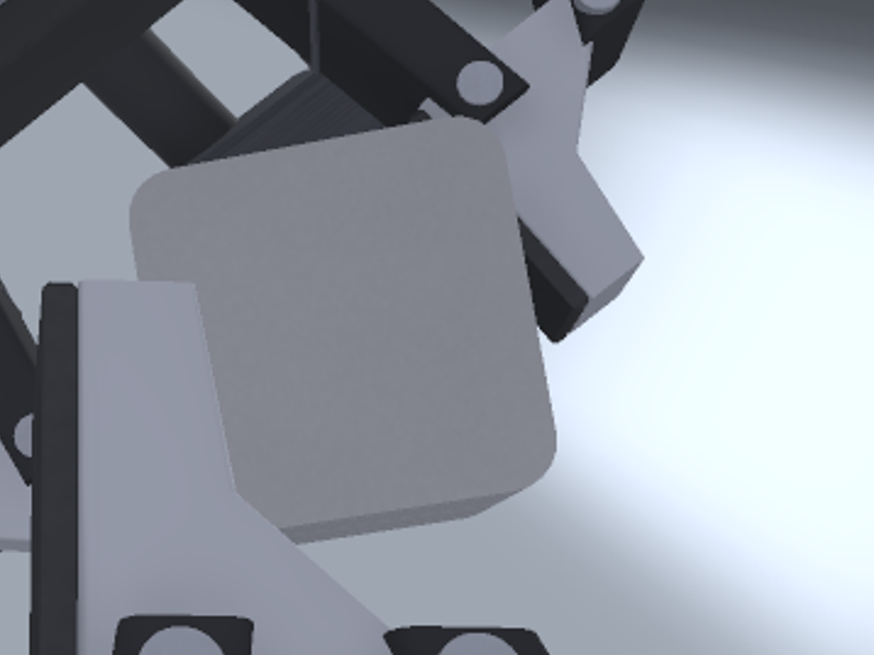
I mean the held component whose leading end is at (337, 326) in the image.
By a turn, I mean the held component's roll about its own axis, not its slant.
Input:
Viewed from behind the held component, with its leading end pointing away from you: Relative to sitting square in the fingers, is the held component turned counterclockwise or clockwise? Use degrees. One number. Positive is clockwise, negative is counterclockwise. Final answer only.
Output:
-29
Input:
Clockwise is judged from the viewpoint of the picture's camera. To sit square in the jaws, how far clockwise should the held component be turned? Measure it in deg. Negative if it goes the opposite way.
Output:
-29
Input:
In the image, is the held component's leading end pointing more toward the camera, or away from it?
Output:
Toward
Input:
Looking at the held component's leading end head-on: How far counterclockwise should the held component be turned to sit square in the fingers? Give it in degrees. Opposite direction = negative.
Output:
29
